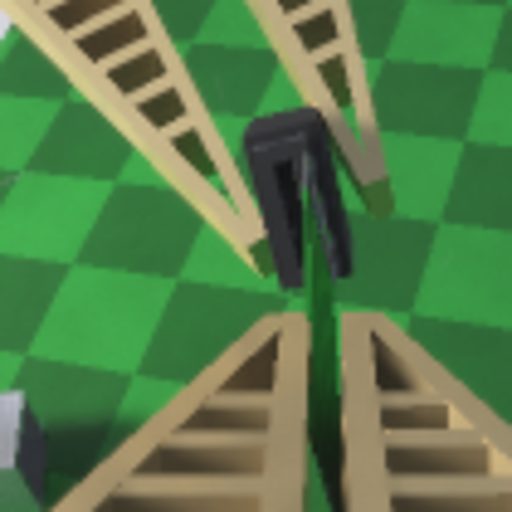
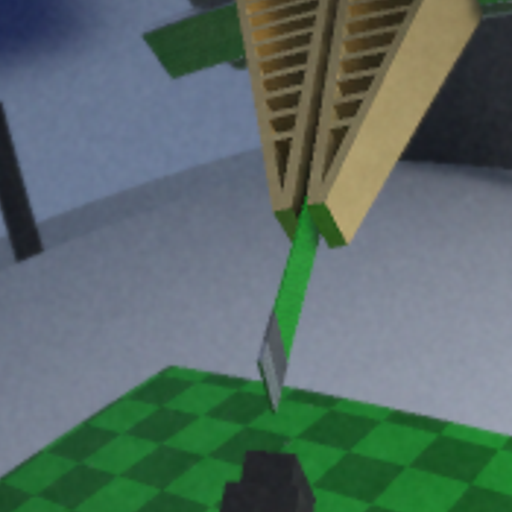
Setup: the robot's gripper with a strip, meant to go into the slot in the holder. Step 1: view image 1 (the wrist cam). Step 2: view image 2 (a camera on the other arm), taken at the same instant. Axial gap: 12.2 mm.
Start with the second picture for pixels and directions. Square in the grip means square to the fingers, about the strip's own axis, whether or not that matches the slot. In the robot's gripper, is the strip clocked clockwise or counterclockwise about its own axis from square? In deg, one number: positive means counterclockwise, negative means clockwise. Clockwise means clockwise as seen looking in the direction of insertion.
13.3
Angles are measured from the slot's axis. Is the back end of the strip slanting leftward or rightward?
It slants rightward.
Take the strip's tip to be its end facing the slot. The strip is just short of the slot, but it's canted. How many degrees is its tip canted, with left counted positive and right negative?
+3.7°
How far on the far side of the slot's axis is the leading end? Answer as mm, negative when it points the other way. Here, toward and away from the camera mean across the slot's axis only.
-2.1
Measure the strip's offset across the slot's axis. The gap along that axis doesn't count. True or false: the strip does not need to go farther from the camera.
False
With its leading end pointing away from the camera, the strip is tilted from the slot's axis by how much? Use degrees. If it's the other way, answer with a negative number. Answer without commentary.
-11.6
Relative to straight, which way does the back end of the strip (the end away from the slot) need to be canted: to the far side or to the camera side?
Camera side
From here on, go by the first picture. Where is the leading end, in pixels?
(317, 201)
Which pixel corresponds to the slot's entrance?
(296, 214)
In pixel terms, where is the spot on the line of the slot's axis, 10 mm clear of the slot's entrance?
(292, 231)
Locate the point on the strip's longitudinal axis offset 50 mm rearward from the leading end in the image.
(327, 449)
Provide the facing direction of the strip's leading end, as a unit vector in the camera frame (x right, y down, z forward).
[-0.03, -0.49, 0.87]
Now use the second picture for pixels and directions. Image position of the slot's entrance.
(283, 475)
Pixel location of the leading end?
(266, 388)
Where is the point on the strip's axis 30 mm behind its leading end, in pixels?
(302, 255)
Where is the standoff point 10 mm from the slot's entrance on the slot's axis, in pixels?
(293, 412)
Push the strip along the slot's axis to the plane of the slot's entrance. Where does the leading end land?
(252, 465)
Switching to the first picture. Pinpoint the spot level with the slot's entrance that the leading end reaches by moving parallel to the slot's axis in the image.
(319, 183)
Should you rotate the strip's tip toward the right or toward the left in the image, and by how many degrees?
Toward the right, 2.3°
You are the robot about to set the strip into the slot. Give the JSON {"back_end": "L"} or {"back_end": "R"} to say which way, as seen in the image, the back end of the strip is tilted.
{"back_end": "R"}
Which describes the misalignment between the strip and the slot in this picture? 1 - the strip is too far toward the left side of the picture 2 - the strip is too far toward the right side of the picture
2
